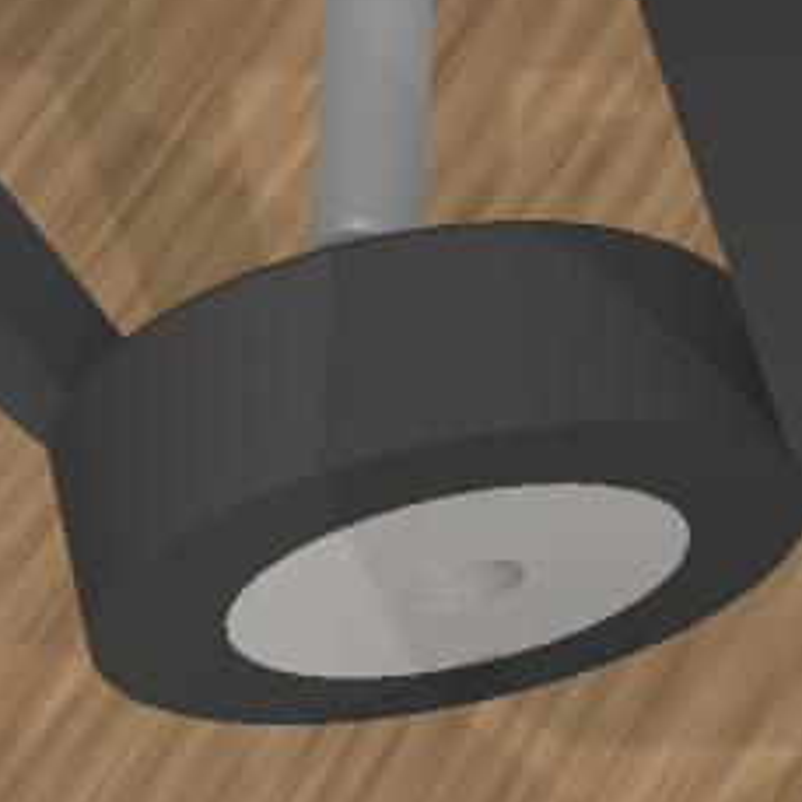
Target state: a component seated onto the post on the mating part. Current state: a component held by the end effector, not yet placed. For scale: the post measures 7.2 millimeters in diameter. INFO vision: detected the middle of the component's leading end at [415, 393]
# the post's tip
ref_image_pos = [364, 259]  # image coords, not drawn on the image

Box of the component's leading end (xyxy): [45, 214, 757, 543]
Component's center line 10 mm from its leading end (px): [451, 536]
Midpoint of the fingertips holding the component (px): [502, 472]
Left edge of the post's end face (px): [315, 255]
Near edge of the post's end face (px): [365, 231]
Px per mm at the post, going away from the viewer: 9.1
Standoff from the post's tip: 11.0 mm
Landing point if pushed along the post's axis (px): [422, 252]
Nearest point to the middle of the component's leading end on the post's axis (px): [356, 400]
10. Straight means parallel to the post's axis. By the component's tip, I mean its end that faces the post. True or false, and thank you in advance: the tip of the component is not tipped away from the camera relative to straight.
True
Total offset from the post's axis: 3.8 mm
